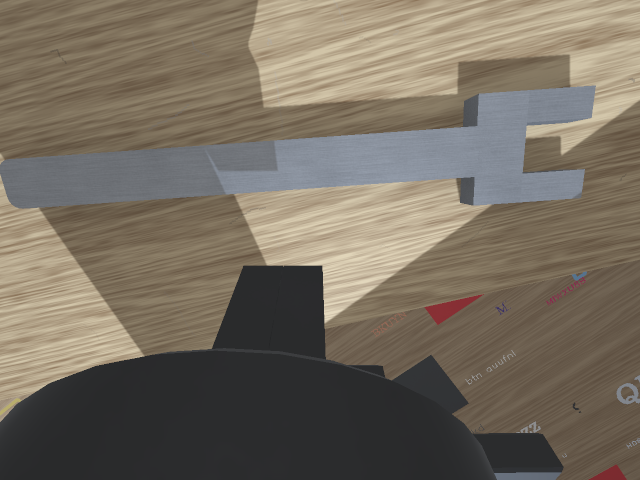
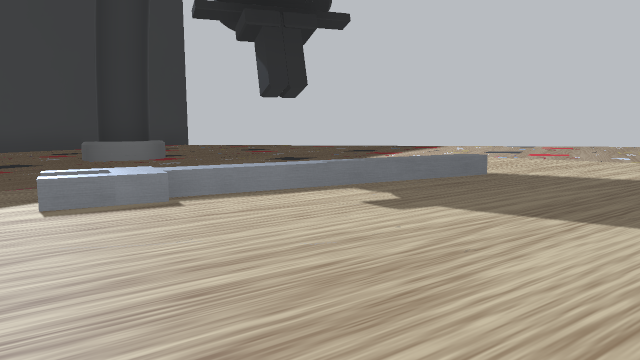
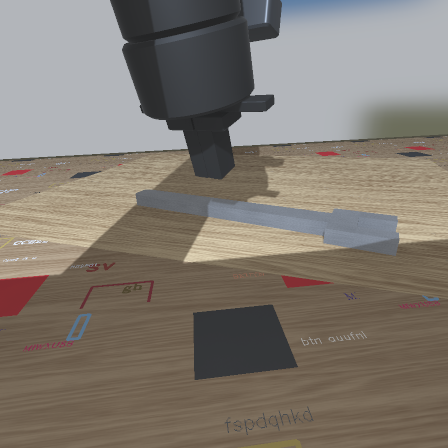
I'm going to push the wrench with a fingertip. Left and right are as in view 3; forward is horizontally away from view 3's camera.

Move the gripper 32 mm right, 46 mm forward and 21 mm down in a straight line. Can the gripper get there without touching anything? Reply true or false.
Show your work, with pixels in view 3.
Path of the gripper's tip: (215, 172) to (251, 181)
Height above the table: 53 mm to 32 mm
Nothing is in the way.
Answer: true
